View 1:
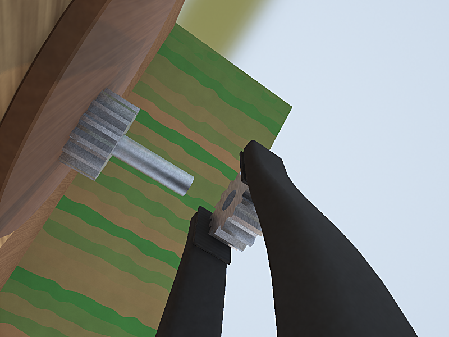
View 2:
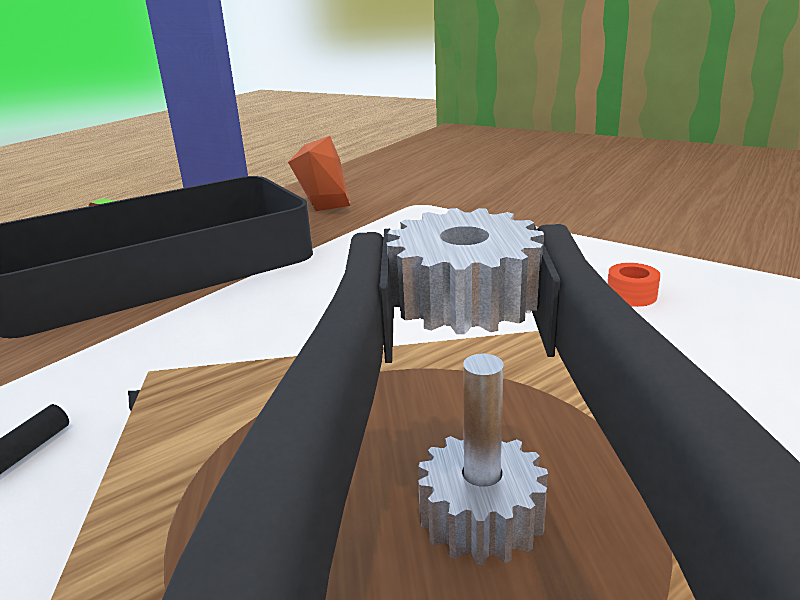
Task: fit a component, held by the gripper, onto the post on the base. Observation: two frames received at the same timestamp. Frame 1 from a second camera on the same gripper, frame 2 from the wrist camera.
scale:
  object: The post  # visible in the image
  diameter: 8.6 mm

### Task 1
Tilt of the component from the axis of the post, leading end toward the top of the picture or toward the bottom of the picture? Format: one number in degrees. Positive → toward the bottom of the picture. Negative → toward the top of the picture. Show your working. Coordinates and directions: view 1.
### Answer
Leading end at x=229, y=200
10 mm back along its center line: x=249, y=212
If it were straight, that would be at x=249, y=212
The difference has a component of 0.3 px toward the bottom of the picture
At about 2.54 px/mm, that's 0.3 / 2.54 = 0.1 mm
Its rear end leans asin(0.1 / 10) = 1° that way, so its leading end points toward the top of the picture
Answer: -1
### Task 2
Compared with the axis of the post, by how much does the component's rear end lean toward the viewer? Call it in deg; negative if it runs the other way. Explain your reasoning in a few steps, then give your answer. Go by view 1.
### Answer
Leading end at x=229, y=200
10 mm back along its center line: x=249, y=212
If it were straight, that would be at x=249, y=212
The difference has a component of 0.3 px toward the viewer
At about 0.91 px/mm, that's 0.3 / 0.91 = 0.3 mm
Its rear end leans asin(0.3 / 10) = 2° that way, so its leading end points away from the viewer
Answer: 2
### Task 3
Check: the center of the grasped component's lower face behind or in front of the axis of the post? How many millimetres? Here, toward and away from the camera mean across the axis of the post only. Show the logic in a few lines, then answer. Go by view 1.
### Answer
View 1: leading end at x=229, y=200, post at x=187, y=186
View 2: leading end at x=464, y=295, post at x=483, y=364
Let g be the gap along the axis, d the offset away from view 1's camera, and s the offset downward in view 1
s ≈ -3.7 mm
In view 1 it looks 16.4 mm out along the axis: 0.98 g - 0.18 d = 16.4
In view 2 it looks 13.8 mm out along the axis: 0.85 g + 0.51 d - 0.16 s = 13.8
Solving: g = 16.5 mm, d = -1.5 mm
Answer: In front, 1.5 mm
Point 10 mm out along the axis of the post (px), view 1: x=209, y=199
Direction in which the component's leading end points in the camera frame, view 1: [-0.82, -0.53, -0.22]
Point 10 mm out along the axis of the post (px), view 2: x=483, y=323
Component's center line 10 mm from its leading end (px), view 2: x=464, y=250
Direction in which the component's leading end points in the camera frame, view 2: [0.05, 0.88, 0.47]
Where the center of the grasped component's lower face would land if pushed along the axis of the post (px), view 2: x=464, y=364
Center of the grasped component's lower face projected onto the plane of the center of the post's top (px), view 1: x=193, y=178
